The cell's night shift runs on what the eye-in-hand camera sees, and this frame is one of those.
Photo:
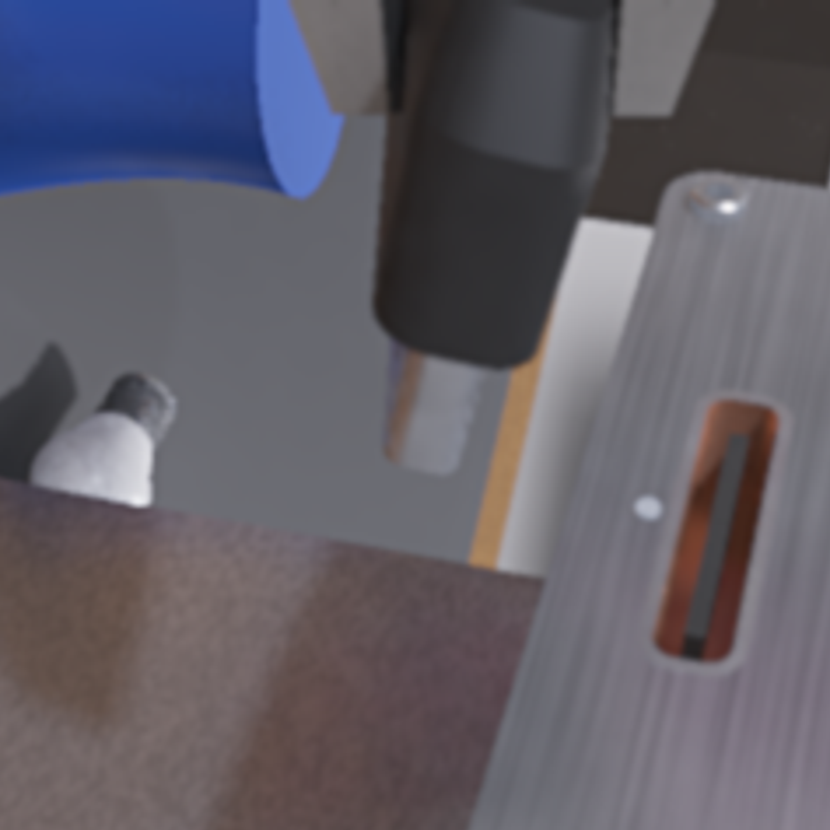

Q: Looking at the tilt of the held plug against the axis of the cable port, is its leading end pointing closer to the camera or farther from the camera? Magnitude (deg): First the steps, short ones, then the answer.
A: If it were straight, the held plug would be seen about 52° from end-on
It's seen about 55° from end-on
Its back end leans 55 - 52 = 3° farther from the camera, so its leading end points closer to the camera
=> closer, 3 deg
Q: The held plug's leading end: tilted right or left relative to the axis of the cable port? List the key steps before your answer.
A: Leading end at [424, 348]
20 mm back along its center line: [487, 97]
If it were straight, that would be at [410, 96]
The difference has a component of 74.8 px right
At about 15.0 px/mm, that's 74.8 / 15.0 = 5.0 mm
Its back end leans asin(5.0 / 20) = 14° that way, so its leading end points left
=> left
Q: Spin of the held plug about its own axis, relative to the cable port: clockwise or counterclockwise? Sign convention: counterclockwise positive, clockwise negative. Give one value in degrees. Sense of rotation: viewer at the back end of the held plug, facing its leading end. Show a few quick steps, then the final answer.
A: Across its leading end, its midline runs from [389, 340] to [459, 355]
Matched to the cable port, that would run from [390, 335] to [458, 360]
So it's rolled about 14° counterclockwise
=> 14
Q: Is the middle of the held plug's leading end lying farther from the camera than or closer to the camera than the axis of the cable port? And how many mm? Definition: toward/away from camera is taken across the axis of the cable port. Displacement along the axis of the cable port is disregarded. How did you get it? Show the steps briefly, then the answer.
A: Leading end at [424, 348], cable port at [719, 522]
Gap along the axis ≈ 11.2 mm
Pushed straight in, it lands at [430, 458]
Its miss has a component of 50.5 px farther from the camera
Scale that way ≈ 8.5 px/mm
Offset = 50.5 / 8.5 = 5.9 mm
=> farther, 5.9 mm
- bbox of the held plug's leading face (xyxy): [383, 238, 460, 474]
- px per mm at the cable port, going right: 12.2
